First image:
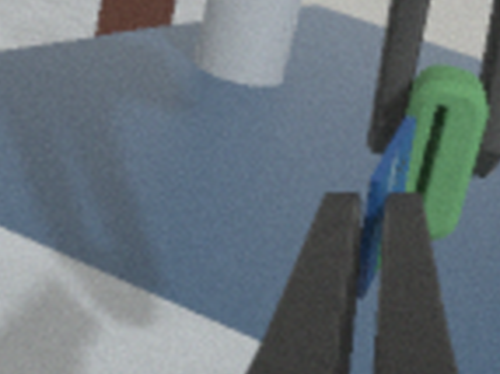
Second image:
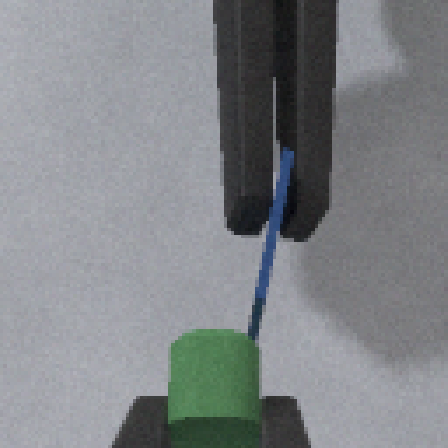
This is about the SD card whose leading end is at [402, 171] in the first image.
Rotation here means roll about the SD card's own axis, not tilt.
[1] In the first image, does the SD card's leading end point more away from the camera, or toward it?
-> away
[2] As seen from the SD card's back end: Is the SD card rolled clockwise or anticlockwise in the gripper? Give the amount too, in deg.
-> clockwise, 8 degrees
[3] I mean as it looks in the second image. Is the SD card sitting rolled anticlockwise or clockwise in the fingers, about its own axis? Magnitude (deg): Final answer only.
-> anticlockwise, 8 degrees
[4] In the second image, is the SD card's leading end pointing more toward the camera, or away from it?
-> toward
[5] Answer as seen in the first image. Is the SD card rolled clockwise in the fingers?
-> yes
